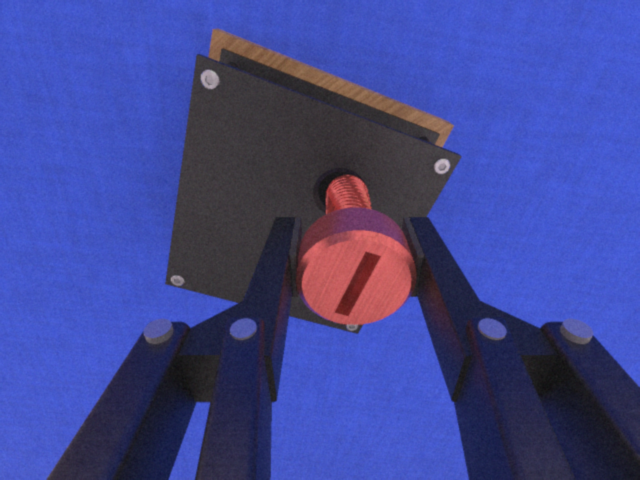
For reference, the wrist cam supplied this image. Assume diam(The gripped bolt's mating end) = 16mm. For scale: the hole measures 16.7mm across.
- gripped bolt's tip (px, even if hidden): (346, 193)
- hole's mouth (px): (339, 193)
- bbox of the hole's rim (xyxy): [318, 173, 361, 212]
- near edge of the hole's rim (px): (337, 173)
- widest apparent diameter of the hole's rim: 43 px
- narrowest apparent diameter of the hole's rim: 39 px
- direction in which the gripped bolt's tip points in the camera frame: [0.00, -0.54, 0.84]
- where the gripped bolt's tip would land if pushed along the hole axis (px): (346, 193)
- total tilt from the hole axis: 0°
